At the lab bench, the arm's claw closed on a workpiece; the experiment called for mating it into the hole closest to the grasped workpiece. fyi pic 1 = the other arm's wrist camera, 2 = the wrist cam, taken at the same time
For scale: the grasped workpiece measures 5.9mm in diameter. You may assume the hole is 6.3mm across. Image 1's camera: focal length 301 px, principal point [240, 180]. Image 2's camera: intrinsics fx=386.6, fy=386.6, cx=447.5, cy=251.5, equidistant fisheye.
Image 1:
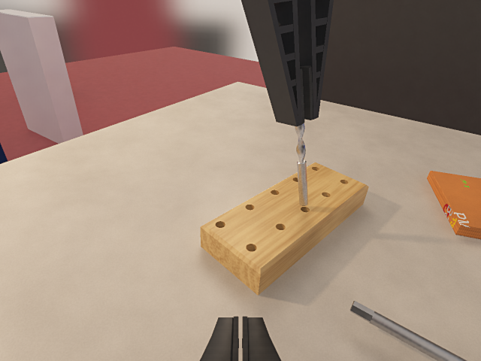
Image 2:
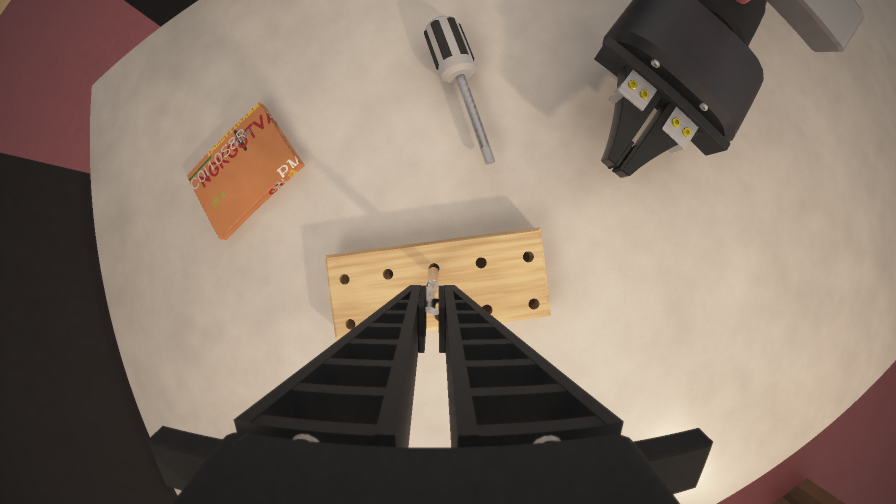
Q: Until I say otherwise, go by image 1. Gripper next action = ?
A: Swing the workpiece's back end 12 degrees right, pivoting on its leading end. Move the workpiece 1.6 mm right and 1.0 mm towards the camera. Then push it straight in.
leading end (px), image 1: [303, 204]
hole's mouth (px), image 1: [305, 209]
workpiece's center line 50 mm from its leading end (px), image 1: [300, 134]
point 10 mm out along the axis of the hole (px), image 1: [307, 197]
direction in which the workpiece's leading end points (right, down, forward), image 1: [0.14, 0.87, 0.47]
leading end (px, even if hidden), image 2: [433, 272]
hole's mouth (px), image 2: [433, 268]
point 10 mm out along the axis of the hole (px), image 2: [431, 269]
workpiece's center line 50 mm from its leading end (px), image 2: [432, 295]
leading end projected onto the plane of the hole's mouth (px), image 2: [434, 272]
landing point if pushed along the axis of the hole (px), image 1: [303, 208]
